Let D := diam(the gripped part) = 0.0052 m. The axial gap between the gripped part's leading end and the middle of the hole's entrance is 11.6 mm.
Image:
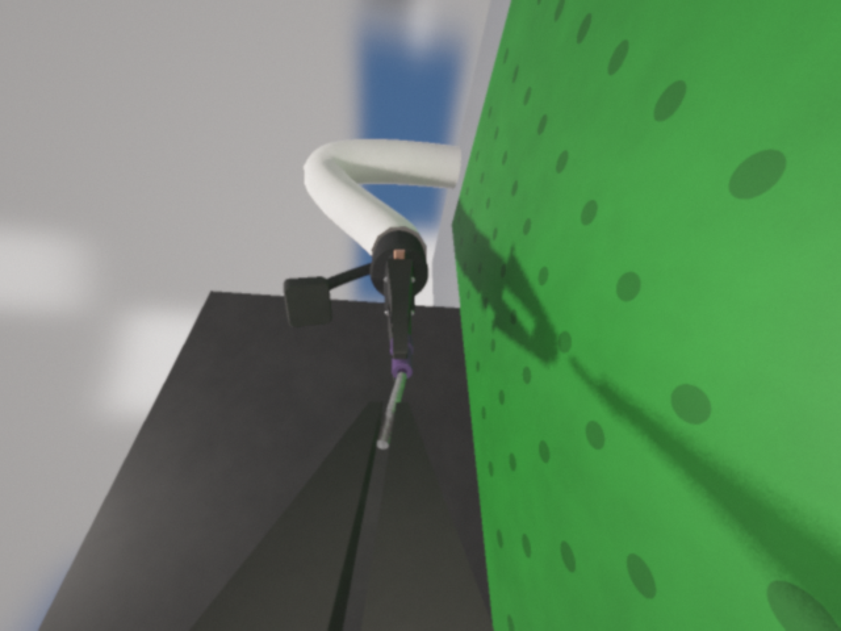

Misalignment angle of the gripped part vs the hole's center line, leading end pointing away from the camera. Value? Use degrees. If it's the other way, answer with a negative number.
1
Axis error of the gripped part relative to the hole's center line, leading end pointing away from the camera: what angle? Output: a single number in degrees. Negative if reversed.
1
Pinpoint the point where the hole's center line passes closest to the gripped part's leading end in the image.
(402, 385)
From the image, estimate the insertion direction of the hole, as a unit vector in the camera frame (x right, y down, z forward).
[-0.07, -0.47, 0.88]
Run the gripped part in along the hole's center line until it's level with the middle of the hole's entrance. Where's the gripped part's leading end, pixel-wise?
(402, 363)
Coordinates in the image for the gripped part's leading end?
(402, 376)
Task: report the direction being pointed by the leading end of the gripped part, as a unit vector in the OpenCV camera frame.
[0.13, -0.45, 0.88]
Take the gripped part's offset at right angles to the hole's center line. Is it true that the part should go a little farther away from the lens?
Yes
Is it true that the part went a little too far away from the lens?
No
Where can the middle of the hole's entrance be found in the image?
(402, 372)
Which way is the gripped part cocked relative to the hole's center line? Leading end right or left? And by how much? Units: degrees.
11 degrees right
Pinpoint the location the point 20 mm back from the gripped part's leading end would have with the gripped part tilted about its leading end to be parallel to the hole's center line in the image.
(402, 402)
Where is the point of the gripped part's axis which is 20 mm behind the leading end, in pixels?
(394, 402)
